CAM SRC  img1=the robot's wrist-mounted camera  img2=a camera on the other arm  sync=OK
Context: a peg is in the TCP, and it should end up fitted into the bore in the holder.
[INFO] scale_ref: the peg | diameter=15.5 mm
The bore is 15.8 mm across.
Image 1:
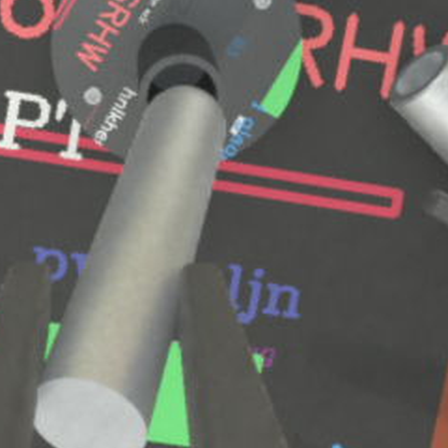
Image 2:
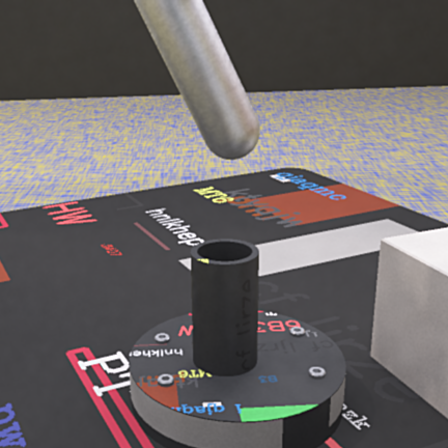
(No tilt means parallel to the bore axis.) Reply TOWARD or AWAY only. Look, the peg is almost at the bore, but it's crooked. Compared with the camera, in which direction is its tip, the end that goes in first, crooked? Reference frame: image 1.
TOWARD
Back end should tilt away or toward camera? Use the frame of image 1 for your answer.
toward
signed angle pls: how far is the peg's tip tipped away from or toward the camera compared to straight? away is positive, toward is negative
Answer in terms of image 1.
-17.2°
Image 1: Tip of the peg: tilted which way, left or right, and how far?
18.9° to the right
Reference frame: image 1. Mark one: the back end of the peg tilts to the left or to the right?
left
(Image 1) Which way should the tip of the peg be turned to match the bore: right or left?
Left
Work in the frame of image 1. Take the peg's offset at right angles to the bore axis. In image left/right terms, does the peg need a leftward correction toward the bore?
Yes
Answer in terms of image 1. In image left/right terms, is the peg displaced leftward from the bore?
No
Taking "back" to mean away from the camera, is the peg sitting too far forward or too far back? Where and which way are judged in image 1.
too far forward
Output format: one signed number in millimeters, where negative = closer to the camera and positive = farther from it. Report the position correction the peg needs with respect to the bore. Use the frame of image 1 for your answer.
6.1
